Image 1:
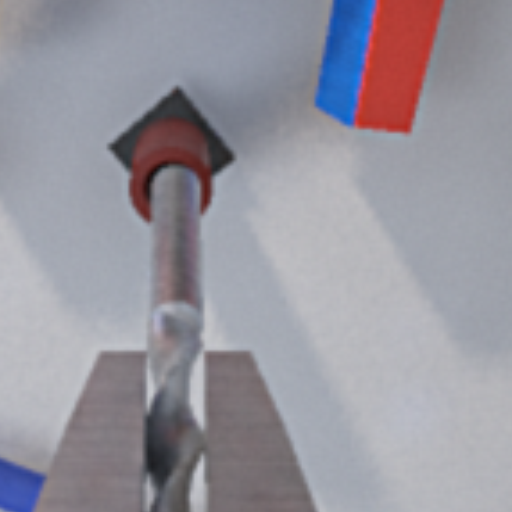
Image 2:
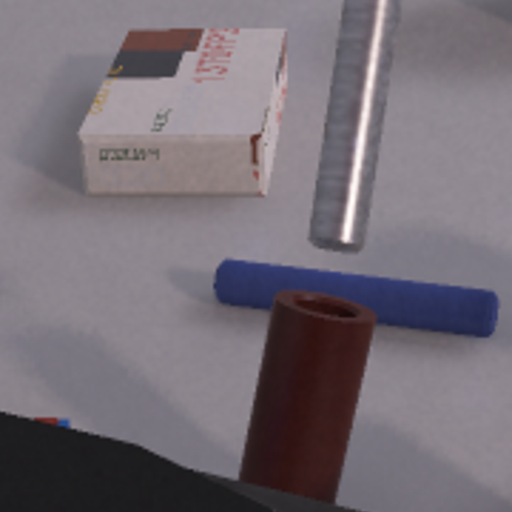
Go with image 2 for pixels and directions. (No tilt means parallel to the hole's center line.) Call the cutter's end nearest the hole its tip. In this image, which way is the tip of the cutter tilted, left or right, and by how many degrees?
Right, 3 degrees

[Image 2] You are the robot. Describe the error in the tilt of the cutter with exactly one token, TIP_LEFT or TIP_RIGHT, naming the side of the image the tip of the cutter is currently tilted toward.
TIP_RIGHT

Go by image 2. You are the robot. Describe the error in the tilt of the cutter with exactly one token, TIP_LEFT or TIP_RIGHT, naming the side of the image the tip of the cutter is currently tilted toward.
TIP_RIGHT

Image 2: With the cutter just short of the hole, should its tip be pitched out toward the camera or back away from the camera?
Back away from the camera

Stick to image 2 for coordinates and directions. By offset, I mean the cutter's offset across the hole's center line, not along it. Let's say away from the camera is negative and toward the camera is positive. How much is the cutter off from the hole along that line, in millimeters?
+2 mm
